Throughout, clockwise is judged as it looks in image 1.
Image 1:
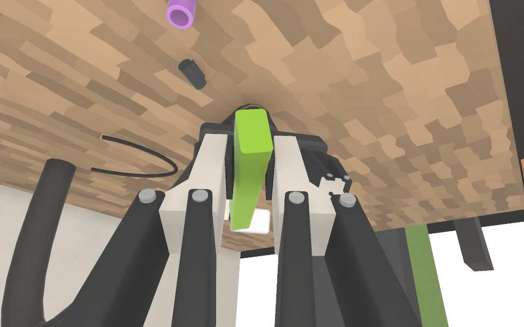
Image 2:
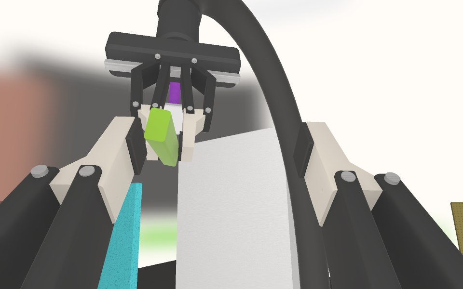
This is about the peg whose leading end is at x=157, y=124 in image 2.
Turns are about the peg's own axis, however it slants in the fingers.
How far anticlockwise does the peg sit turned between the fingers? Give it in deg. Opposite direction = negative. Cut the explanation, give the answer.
9
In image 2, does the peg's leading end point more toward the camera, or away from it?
toward
